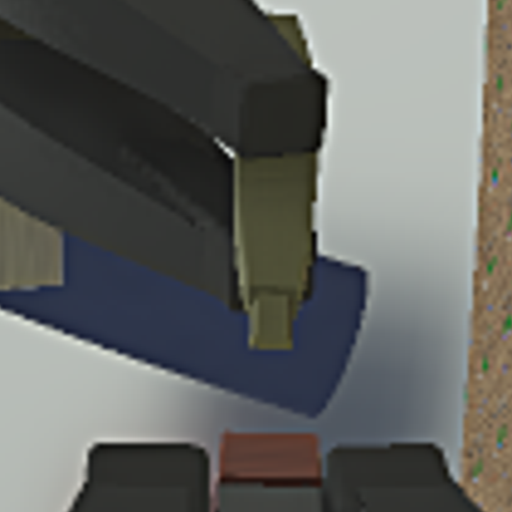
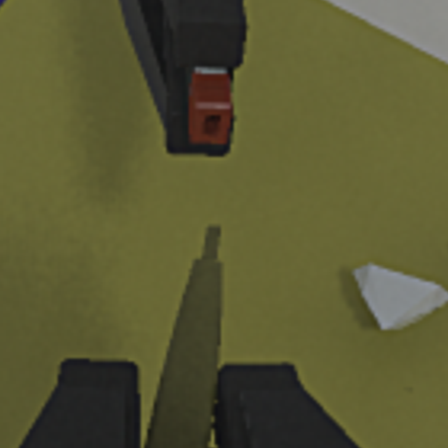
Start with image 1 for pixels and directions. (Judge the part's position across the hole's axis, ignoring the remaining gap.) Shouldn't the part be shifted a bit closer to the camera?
No
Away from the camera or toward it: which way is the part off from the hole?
toward
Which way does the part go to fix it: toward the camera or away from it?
Away from the camera, 1.0 mm.
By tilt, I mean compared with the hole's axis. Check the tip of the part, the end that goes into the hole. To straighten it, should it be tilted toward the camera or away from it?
Toward the camera
